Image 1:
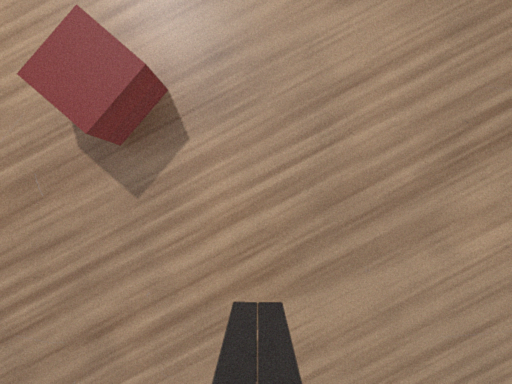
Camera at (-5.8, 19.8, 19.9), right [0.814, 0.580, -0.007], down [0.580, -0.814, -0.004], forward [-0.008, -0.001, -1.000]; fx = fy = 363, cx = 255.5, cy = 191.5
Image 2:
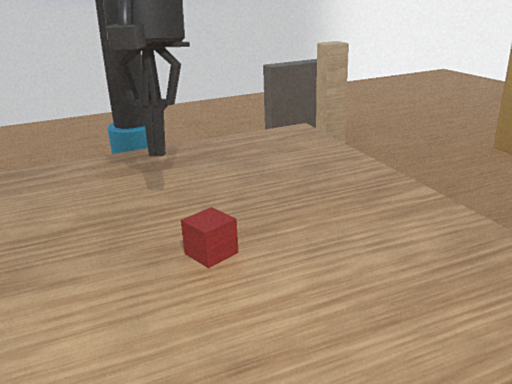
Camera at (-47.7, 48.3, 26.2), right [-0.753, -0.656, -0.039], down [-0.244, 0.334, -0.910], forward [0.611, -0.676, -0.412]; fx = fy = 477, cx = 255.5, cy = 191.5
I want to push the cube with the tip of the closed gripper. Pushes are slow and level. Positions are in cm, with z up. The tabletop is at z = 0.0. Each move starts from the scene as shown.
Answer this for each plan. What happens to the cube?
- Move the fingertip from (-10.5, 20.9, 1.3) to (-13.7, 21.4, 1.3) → It slides, and turns counterclockwise by about 25° (seen from above).
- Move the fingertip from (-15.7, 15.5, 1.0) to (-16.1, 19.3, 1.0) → It slides, and turns clockwise by about 20° (seen from above).
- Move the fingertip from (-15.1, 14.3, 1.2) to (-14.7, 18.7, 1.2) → It slides, and turns counterclockwise by about 25° (seen from above).
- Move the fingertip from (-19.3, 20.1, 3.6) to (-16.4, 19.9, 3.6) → It slides along with almost no turn.
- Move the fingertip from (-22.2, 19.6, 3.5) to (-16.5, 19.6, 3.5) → It slides along with almost no turn.
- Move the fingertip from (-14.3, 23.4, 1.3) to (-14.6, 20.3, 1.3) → It slides, and turns clockwise by about 20° (seen from above).
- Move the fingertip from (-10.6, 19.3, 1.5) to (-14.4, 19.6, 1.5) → It slides along with almost no turn.
